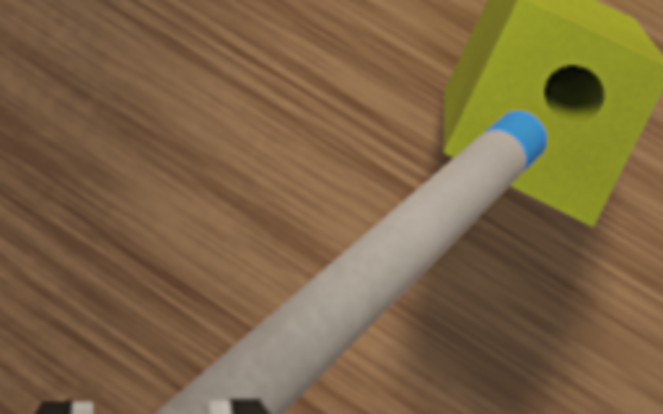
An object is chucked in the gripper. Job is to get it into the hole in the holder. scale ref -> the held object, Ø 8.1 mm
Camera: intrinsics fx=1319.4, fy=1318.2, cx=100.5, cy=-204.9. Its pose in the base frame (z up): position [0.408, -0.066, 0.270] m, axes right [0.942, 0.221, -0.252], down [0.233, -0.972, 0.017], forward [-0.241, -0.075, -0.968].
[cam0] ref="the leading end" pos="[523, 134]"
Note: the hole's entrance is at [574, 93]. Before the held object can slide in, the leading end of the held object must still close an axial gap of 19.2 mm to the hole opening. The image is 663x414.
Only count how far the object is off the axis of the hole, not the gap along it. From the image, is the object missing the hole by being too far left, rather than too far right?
Yes
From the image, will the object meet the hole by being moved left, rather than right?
No
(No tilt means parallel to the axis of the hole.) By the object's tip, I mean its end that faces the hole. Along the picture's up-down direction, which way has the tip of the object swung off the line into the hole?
Upward
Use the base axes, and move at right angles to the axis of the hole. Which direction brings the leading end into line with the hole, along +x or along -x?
+x
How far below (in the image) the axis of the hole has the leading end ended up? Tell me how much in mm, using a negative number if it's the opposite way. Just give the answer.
2.6
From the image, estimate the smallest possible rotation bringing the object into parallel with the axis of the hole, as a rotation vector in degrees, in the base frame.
[-8, 19, 0]
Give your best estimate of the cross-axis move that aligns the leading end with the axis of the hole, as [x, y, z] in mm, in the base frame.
[8.6, 4.7, 0.0]
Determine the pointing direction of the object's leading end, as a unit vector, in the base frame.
[0.32, 0.13, -0.94]
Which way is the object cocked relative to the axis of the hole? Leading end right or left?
right
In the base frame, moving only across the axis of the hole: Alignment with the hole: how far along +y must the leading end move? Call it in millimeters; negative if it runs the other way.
4.7
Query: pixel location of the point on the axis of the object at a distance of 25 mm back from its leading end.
[471, 181]
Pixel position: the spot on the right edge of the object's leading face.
[542, 137]
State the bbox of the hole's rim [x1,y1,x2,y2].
[543, 64, 604, 121]
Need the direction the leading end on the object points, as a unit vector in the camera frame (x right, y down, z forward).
[0.56, -0.07, 0.82]
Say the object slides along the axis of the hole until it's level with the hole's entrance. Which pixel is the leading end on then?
[517, 105]
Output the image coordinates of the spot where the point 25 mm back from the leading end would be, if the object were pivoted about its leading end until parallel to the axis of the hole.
[533, 180]
